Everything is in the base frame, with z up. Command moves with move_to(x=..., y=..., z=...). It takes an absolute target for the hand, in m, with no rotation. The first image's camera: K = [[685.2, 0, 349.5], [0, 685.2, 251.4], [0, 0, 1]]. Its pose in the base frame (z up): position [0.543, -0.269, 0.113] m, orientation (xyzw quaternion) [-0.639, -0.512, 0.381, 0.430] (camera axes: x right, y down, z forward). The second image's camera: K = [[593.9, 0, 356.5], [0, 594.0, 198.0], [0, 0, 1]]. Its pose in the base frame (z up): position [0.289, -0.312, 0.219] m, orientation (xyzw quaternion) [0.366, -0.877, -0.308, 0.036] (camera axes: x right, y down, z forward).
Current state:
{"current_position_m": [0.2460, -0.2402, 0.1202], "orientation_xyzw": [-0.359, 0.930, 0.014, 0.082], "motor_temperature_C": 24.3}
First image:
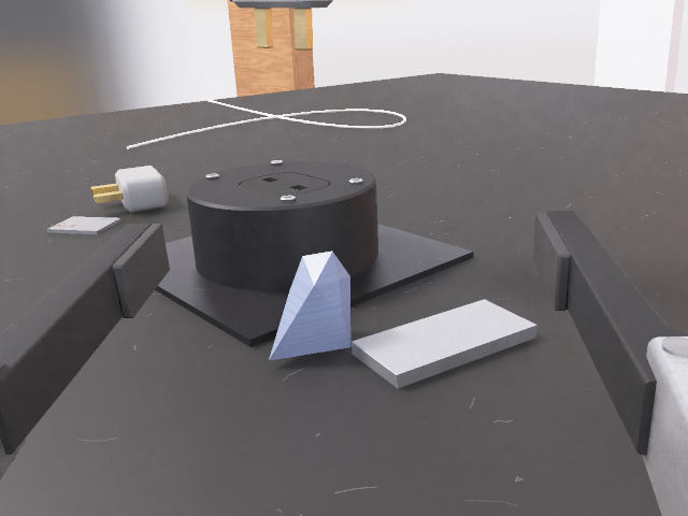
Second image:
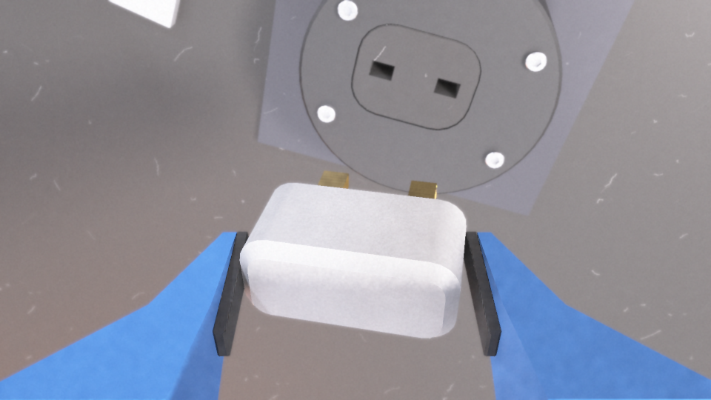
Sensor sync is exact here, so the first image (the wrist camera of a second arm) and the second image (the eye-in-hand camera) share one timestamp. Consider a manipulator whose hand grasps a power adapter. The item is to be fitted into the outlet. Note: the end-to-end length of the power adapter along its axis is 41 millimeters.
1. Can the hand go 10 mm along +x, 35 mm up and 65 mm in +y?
move_to(x=0.2560, y=-0.1752, z=0.1552)
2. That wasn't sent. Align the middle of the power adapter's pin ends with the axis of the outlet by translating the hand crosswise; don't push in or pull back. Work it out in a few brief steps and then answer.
Now at [0.2460, -0.2402, 0.1202]
Move by [-0.0008, -0.0044, 0.0000]
x: 0.2460 - 0.0008 = 0.2452
y: -0.2402 - 0.0044 = -0.2446
z: 0.1202 + 0.0000 = 0.1202
=> move_to(x=0.2452, y=-0.2446, z=0.1202)
